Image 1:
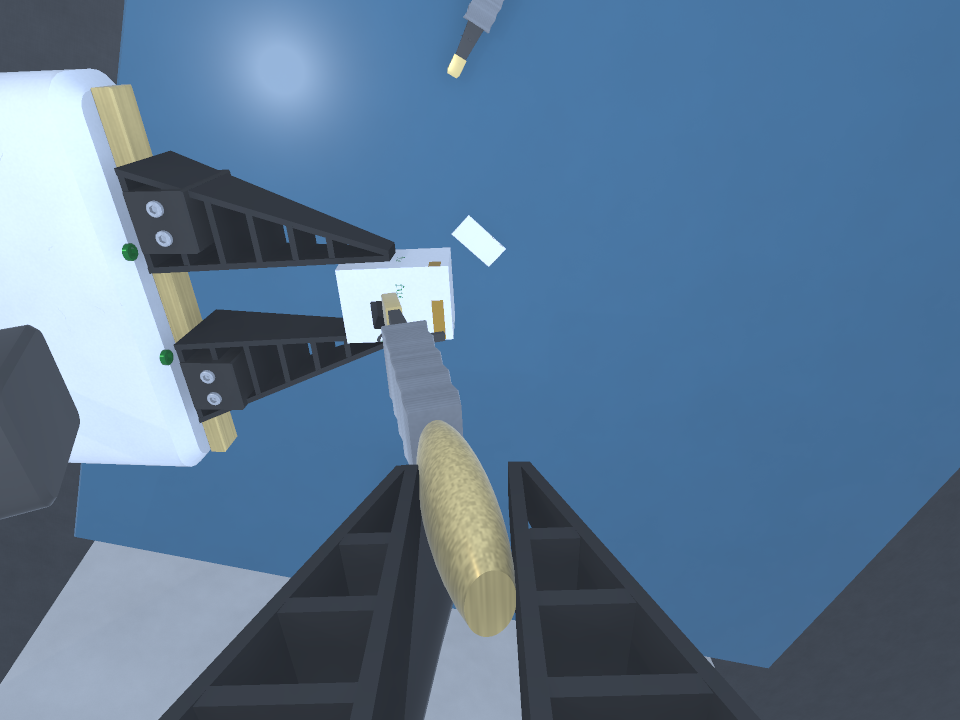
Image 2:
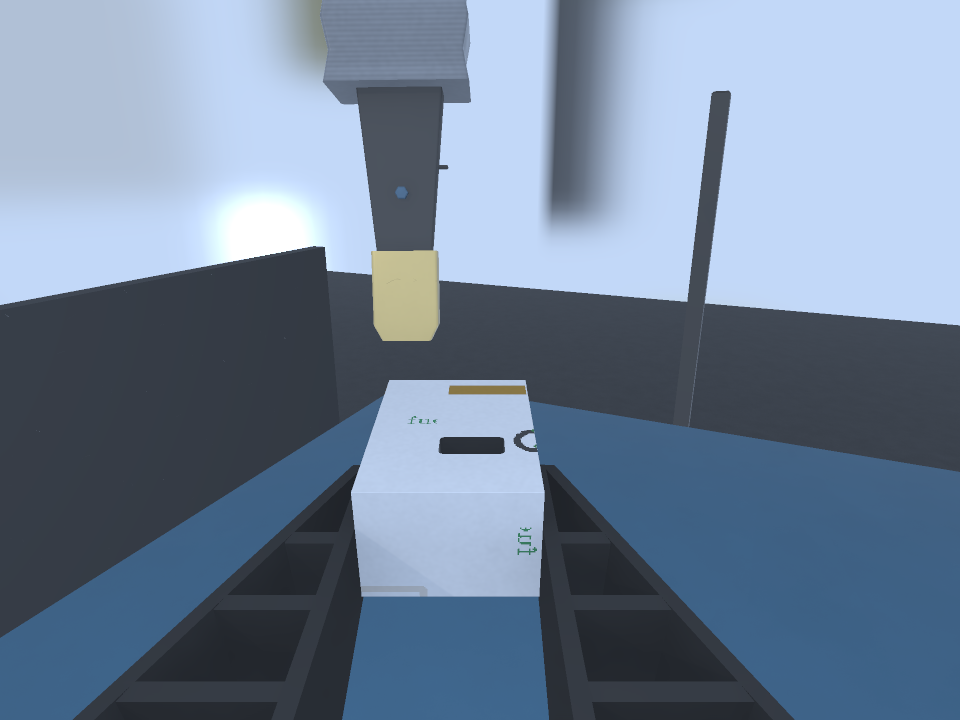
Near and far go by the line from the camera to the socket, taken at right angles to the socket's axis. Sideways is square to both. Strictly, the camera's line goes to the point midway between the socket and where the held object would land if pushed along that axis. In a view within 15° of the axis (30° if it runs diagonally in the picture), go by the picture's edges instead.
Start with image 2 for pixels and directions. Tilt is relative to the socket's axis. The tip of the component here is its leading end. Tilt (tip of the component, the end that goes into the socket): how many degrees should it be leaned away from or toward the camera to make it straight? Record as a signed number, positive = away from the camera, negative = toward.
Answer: 15°
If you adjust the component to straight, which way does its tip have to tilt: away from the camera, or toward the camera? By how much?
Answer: Away from the camera, 15 degrees
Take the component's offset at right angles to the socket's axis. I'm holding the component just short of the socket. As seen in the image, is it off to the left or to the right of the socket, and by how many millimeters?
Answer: To the left, 8.1 mm
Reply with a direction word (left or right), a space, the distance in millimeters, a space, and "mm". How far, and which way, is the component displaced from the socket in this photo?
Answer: left 8.1 mm
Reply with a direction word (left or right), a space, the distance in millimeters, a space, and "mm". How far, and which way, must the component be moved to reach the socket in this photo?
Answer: right 8.1 mm
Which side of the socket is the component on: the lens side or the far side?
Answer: the far side
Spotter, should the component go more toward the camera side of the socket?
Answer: Yes
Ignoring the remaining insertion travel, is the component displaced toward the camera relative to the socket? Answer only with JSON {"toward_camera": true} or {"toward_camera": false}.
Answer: {"toward_camera": false}
